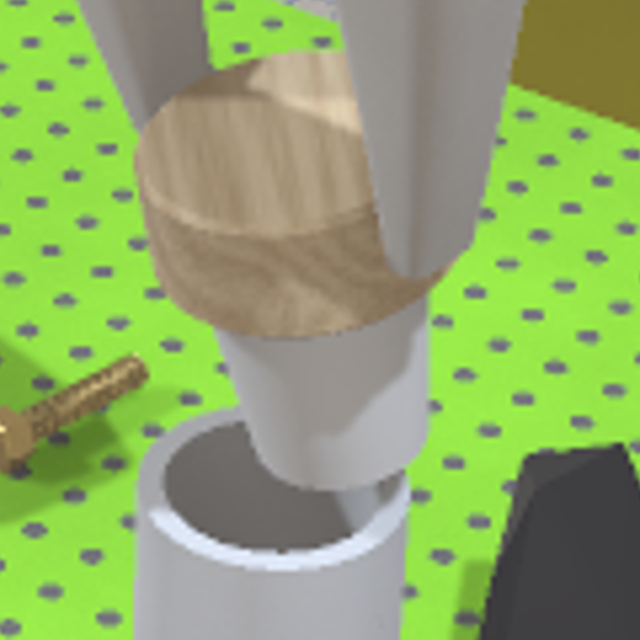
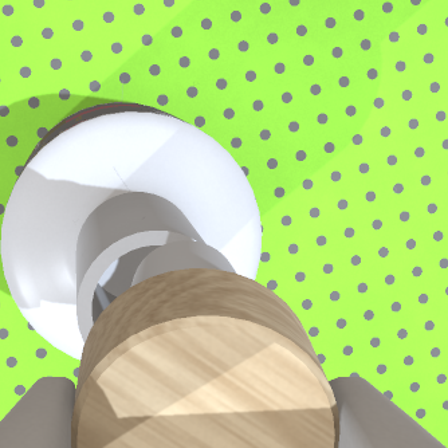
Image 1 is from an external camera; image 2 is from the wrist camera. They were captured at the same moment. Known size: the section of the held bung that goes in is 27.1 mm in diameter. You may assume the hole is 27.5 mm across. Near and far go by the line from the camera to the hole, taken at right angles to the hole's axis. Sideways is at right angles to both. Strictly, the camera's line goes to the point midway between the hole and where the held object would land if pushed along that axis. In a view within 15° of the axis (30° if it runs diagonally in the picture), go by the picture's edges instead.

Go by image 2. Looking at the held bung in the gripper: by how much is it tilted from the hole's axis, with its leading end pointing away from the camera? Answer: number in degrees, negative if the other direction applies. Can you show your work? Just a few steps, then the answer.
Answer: If it were straight, the held bung would be seen about 20° from end-on
It's seen about 27° from end-on
Its back end leans 27 - 20 = 7° farther from the camera, so its leading end points closer to the camera
Answer: -7
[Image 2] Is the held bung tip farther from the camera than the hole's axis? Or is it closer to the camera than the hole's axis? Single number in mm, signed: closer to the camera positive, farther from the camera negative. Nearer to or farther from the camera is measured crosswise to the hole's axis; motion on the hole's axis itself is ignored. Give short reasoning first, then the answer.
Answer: Image 2: leading end at (184, 289), hole at (155, 307)
Image 1: leading end at (341, 434), hole at (273, 485)
Let g be the gap along the axis, d the offset away from image 2's camera, and s the offset to the right in image 2
s ≈ 7.1 mm
In image 2 it looks -1.5 mm out along the axis: 0.36 g + 0.93 d - 0.06 s = -1.5
In image 1 it looks 6.7 mm out along the axis: 0.8 g - 0.55 d - 0.25 s = 6.7
Solving: g = 7.7 mm, d = -4.2 mm
Answer: 4.2
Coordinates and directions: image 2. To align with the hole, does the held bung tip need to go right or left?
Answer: left
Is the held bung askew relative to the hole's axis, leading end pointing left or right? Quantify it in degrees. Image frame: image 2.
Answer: right, 8 degrees
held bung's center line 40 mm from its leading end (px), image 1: (297, 171)
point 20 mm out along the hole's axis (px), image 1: (279, 353)
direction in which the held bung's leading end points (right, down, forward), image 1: [0.19, 0.83, 0.52]
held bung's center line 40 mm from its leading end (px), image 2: (202, 417)
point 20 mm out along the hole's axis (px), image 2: (168, 345)
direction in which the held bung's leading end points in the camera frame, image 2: [0.00, -0.24, 0.97]
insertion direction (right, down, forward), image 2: [-0.09, -0.09, 0.99]
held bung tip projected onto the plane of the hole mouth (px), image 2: (179, 277)
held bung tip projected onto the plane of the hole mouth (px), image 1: (339, 484)
